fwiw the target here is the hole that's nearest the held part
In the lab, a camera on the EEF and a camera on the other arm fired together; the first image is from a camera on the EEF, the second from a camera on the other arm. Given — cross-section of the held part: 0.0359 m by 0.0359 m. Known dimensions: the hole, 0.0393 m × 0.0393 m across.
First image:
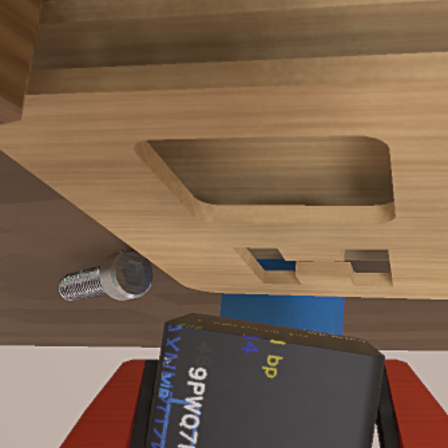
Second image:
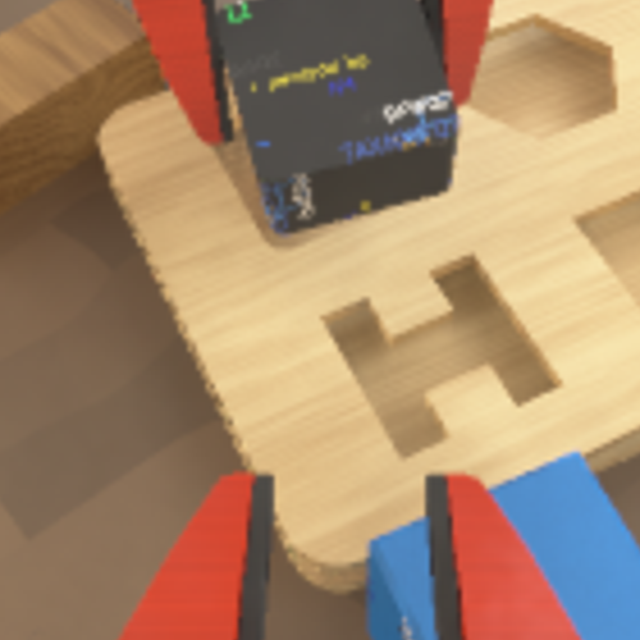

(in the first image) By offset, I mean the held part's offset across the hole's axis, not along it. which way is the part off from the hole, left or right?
right
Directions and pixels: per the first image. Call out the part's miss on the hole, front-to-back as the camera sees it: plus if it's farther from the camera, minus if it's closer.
+14.3 mm
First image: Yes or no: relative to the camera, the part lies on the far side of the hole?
Yes
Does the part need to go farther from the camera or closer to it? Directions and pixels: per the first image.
Closer to the camera, by 14.3 mm.
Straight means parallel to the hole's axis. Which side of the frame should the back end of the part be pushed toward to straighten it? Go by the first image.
Right
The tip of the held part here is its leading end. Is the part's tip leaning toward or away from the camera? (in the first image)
It's leaning toward the camera.
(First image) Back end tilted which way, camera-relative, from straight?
Away from the camera.
